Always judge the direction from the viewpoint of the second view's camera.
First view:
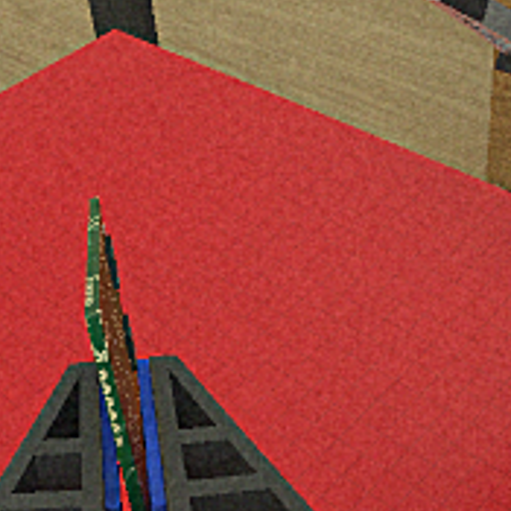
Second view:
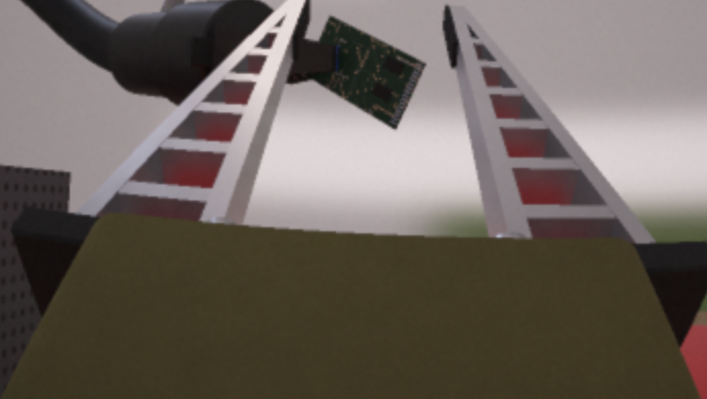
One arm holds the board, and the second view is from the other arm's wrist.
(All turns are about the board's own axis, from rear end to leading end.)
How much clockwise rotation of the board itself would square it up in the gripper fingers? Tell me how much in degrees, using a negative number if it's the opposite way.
-7.3
